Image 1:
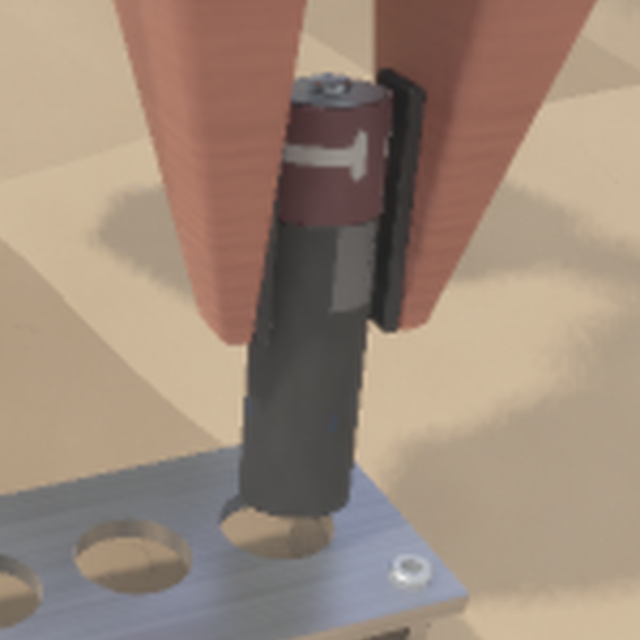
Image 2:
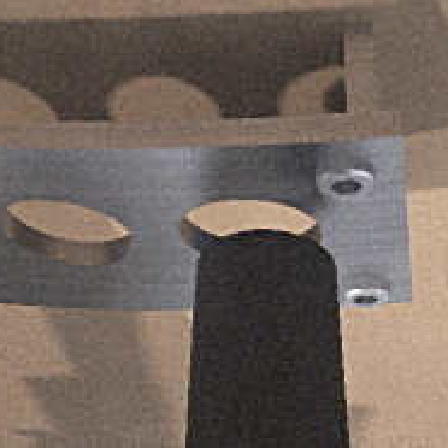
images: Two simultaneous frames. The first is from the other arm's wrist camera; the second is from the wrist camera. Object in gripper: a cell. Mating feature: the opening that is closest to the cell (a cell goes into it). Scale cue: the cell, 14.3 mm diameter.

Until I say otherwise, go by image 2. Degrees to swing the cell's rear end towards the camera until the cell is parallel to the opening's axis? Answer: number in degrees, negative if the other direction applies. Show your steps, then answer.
Tip at x=266, y=268
10 mm back along its center line: x=266, y=349
If it were straight, that would be at x=265, y=357
The difference has a component of 6.6 px towards the camera
At about 3.43 px/mm, that's 6.6 / 3.43 = 1.9 mm
Its rear end leans asin(1.9 / 10) = 11° that way, so its tip points away from the camera
=> -11
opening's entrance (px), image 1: x=277, y=523
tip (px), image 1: x=293, y=495
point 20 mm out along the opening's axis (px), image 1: x=298, y=392
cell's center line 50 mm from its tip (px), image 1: x=329, y=90
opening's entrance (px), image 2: x=250, y=234
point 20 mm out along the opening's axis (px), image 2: x=247, y=412
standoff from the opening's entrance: 4.1 mm
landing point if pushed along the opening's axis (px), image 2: x=266, y=234
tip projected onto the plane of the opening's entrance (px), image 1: x=289, y=521
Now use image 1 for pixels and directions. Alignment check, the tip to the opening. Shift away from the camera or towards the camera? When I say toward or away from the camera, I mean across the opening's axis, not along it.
towards
